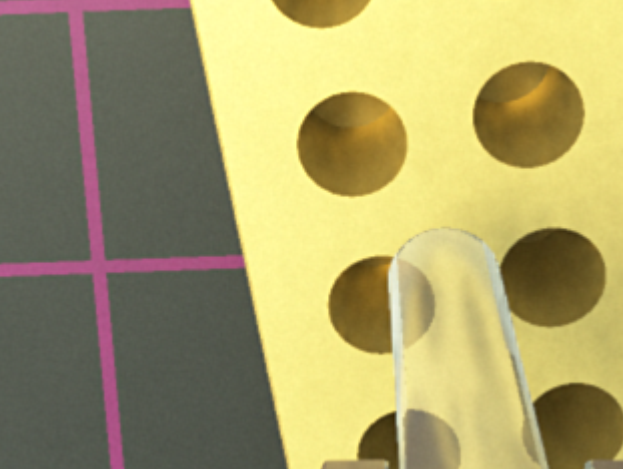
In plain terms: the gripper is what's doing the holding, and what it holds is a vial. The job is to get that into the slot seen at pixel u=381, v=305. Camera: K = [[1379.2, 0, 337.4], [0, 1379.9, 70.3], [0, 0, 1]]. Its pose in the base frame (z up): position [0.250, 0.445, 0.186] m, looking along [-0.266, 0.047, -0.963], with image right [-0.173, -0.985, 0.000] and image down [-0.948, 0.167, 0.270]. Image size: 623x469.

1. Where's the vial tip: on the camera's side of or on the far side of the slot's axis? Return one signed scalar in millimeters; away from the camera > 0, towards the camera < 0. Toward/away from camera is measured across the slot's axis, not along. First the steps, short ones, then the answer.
Leading end at [443, 274], slot at [381, 305]
Gap along the axis ≈ 18.5 mm
Pushed straight in, it lands at [430, 203]
Its miss has a component of 96.0 px towards the camera
Scale that way ≈ 8.6 px/mm
Offset = 96.0 / 8.6 = 11.2 mm
=> -11.2
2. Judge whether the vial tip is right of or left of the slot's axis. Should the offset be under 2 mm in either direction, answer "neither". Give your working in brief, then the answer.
Leading end at [443, 274], slot at [381, 305]
Gap along the axis ≈ 18.5 mm
Pushed straight in, it lands at [430, 203]
Its miss has a component of 61.0 px right
Scale that way ≈ 9.28 px/mm
Offset = 61.0 / 9.28 = 6.6 mm
=> right
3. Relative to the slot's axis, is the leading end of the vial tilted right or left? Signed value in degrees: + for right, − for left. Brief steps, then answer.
Leading end at [443, 274]
30 mm back along its center line: [470, 450]
If it were straight, that would be at [474, 445]
The difference has a component of 4.5 px left
At about 13.76 px/mm, that's 4.5 / 13.76 = 0.3 mm
Its back end leans asin(0.3 / 30) = 1° that way, so its leading end points right
=> 1
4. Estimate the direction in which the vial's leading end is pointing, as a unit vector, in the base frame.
[0.01, -0.01, -1.00]
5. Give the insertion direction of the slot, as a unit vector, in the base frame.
[0.00, 0.00, -1.00]
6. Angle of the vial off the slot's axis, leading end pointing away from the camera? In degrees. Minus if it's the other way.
-1
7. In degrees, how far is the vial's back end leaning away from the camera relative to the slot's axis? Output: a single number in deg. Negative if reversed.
1
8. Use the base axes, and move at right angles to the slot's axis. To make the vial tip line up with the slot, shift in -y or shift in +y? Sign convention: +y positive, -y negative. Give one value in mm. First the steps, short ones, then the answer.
Move right ≈ -6.6 mm, along [-0.05, -1.00, 0.00]
Move away from the camera ≈ 11.2 mm, along [-1.00, 0.05, 0.00]
y: -6.6 × -1.0 + 11.2 × 0.05 = 7.2 mm
=> 7.2
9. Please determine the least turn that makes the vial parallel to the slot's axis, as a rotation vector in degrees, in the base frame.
[1, 1, 0]
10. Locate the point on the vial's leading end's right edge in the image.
[493, 269]
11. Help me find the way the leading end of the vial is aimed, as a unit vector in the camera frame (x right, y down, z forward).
[0.01, -0.28, 0.96]
